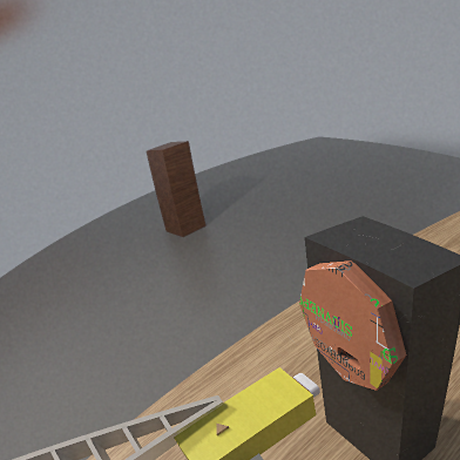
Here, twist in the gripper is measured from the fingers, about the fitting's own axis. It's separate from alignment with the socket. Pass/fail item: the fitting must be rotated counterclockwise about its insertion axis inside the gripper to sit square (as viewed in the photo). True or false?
False

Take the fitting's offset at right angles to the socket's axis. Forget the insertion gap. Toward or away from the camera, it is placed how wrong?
Too far away from the camera

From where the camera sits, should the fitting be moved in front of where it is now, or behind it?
in front
